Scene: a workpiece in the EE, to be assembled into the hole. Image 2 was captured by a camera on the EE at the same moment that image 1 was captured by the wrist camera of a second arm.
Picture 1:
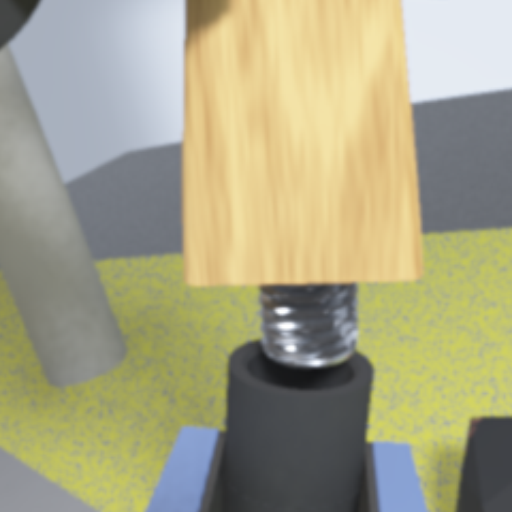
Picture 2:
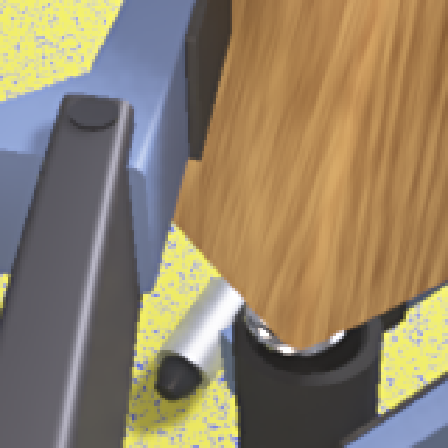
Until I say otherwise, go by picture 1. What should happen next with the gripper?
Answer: Tilt the workpiece's back end 6° right and 6° away from the camera, pivoting on its tip. Move the workpiece 1.3 mm left and 1.8 mm toward the camera. Then guide it straight in.
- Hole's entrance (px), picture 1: (301,364)
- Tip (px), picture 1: (310,345)
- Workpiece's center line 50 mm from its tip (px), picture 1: (297,35)
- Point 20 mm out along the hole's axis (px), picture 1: (310,245)
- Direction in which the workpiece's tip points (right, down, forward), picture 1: [0.02, 0.90, 0.43]
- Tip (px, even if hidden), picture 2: (293,320)
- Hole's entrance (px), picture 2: (307,331)
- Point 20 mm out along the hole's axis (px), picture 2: (308,243)
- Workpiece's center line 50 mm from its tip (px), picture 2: (352,76)
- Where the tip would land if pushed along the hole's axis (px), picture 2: (293,331)
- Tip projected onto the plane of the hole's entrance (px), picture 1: (309,360)
